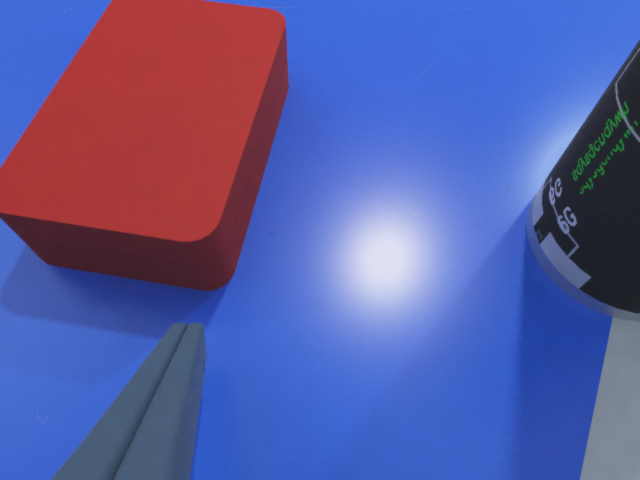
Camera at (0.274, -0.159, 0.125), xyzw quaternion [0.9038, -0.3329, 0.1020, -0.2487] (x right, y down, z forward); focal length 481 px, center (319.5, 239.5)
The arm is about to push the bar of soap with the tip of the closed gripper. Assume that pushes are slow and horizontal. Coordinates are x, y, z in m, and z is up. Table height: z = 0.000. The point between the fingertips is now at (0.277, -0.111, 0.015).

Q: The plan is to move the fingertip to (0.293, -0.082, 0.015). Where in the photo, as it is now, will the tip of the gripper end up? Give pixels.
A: (179, 224)

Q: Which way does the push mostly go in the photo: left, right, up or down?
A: up

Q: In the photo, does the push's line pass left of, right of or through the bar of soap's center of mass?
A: Through it

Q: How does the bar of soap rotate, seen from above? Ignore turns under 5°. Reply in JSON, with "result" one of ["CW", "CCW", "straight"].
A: {"result": "straight"}

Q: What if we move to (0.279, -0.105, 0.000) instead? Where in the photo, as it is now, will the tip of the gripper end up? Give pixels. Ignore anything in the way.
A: (195, 336)

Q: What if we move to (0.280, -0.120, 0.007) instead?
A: (223, 369)
